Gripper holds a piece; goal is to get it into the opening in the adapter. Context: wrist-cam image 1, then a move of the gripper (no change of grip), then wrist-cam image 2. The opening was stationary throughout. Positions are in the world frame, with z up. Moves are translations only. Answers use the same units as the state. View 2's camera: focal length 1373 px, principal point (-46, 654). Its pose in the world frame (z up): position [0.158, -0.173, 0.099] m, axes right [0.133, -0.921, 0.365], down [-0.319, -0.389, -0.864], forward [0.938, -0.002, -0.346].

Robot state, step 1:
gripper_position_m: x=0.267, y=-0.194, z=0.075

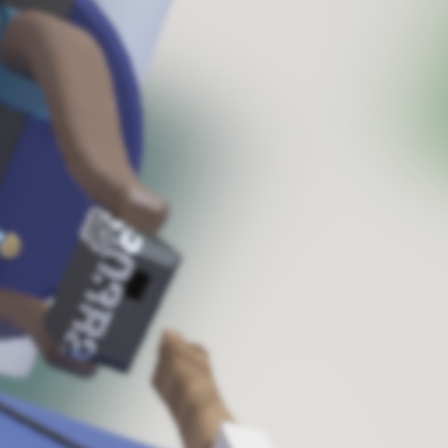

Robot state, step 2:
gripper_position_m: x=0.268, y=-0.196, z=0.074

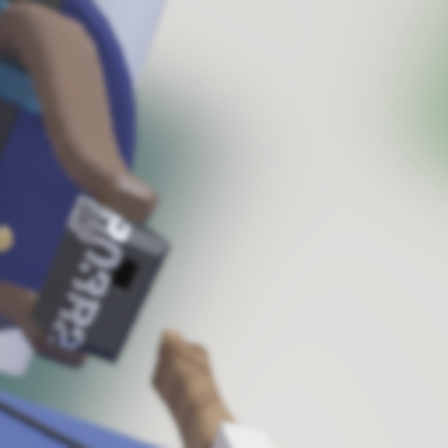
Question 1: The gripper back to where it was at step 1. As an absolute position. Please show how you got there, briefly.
Now at x=0.268, y=-0.196, z=0.074
Move by x=-0.001, y=0.002, z=0.001
x: 0.268 - 0.001 = 0.267
y: -0.196 + 0.002 = -0.194
z: 0.074 + 0.001 = 0.075
So: x=0.267, y=-0.194, z=0.075
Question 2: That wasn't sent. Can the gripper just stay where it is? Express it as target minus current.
x=0.000, y=0.000, z=0.000
